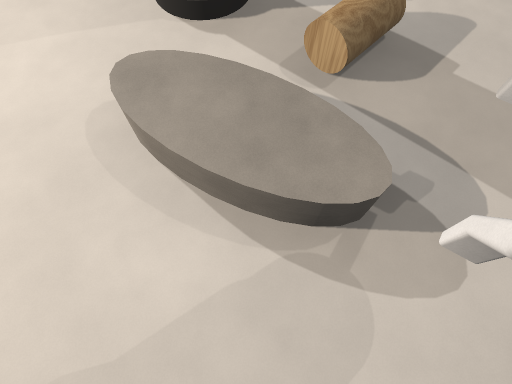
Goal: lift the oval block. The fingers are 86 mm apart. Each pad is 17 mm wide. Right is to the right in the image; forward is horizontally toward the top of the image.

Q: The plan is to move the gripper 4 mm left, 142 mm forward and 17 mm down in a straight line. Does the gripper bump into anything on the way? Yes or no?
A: No
